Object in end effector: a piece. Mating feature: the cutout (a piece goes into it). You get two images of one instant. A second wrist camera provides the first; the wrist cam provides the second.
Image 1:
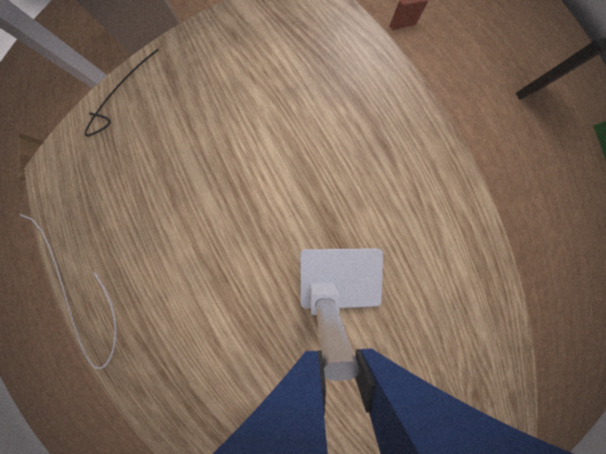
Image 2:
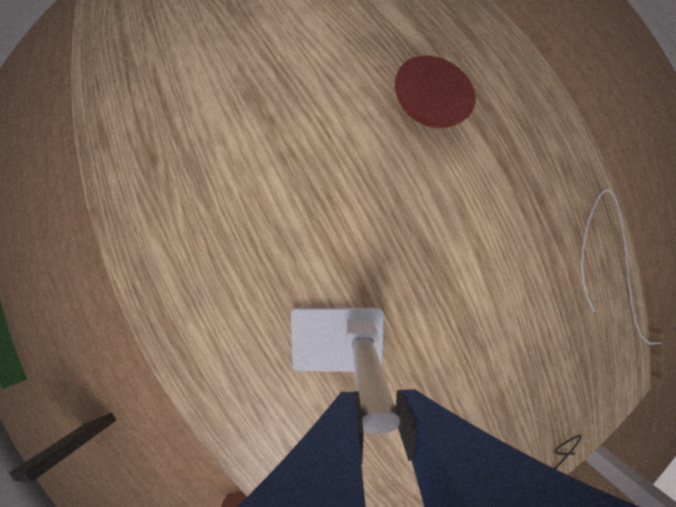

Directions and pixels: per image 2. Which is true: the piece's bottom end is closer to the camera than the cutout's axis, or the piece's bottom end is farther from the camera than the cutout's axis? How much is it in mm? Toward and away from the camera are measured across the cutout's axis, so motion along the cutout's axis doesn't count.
0.0 mm
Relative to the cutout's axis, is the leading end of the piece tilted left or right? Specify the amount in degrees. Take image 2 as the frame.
0°
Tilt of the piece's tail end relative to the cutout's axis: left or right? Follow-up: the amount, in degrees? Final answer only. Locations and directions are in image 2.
0°
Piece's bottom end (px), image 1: (325, 304)
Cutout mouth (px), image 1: (325, 304)
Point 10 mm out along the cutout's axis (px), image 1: (326, 308)
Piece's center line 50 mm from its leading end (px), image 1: (331, 330)
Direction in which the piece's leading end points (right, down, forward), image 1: [0.02, 0.01, 1.00]
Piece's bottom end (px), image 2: (362, 344)
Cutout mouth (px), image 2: (363, 344)
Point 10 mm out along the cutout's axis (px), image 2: (364, 349)
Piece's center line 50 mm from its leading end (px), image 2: (369, 375)
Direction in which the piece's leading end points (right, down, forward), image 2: [0.02, 0.00, 1.00]
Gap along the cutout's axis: 0.2 mm
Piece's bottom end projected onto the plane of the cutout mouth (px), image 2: (362, 344)
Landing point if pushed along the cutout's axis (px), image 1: (325, 304)
